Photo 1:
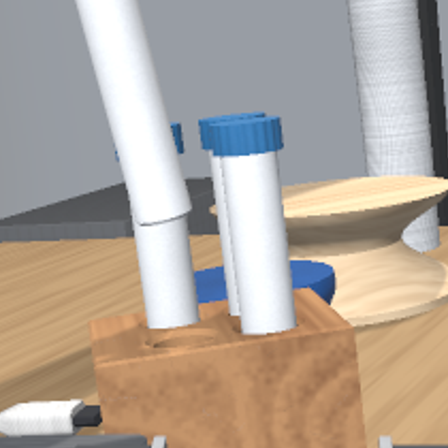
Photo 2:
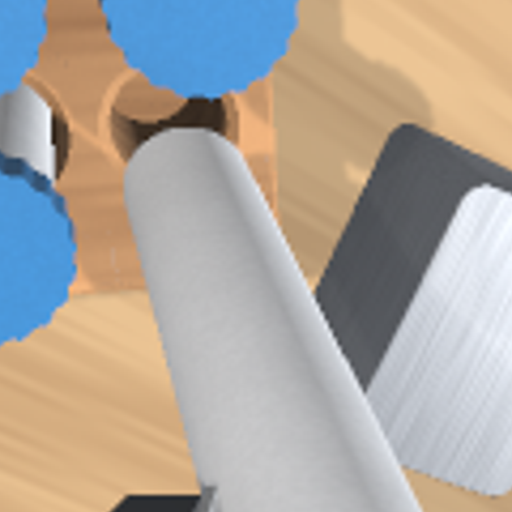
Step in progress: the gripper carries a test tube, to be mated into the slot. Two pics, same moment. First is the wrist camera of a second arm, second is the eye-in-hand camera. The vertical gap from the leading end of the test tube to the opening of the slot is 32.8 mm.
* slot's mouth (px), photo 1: (182, 337)
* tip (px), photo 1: (165, 218)
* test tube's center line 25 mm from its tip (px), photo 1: (140, 126)
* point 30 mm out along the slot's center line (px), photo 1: (167, 229)
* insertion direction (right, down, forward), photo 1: [0.11, 0.96, 0.24]
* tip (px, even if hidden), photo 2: (186, 185)
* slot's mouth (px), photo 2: (170, 127)
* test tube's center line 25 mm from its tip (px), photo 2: (220, 273)
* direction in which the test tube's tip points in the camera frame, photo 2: [-0.30, -0.50, 0.81]
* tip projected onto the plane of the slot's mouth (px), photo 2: (162, 127)
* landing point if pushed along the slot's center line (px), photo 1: (181, 336)

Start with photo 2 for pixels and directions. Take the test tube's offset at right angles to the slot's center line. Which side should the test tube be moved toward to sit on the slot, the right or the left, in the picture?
right

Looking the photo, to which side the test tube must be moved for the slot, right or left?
Right

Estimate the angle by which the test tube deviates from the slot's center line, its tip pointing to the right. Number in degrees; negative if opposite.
-1.5

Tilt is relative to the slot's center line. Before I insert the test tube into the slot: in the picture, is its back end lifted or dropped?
Dropped

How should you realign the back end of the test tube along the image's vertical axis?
Tilt it up
